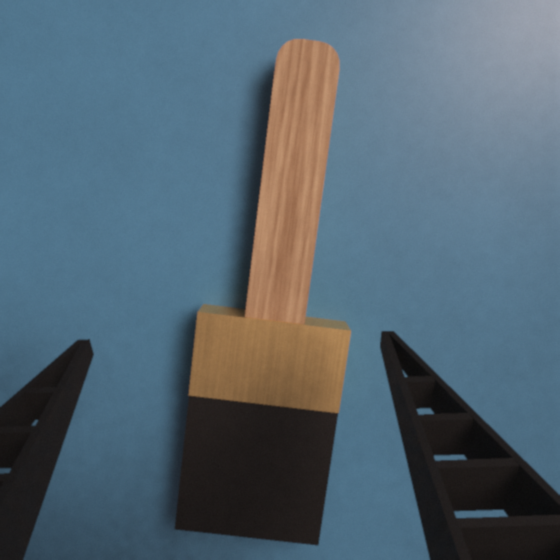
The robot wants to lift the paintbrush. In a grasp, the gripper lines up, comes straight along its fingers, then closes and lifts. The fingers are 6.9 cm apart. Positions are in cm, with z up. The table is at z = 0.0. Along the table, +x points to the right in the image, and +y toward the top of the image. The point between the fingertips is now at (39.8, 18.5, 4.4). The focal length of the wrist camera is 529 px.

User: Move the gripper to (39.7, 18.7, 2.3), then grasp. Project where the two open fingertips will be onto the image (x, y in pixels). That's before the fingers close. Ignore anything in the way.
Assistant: (111, 317) and (359, 310)

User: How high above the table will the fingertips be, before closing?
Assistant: 2.3 cm

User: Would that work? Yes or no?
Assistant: No

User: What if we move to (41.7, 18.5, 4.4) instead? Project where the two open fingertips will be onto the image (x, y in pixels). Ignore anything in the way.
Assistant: (171, 346) and (459, 338)

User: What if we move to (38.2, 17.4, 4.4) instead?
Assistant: (25, 389) and (311, 381)

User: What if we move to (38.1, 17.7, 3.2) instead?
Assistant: (41, 365) and (304, 357)

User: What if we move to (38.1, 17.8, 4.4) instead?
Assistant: (22, 374) and (309, 366)
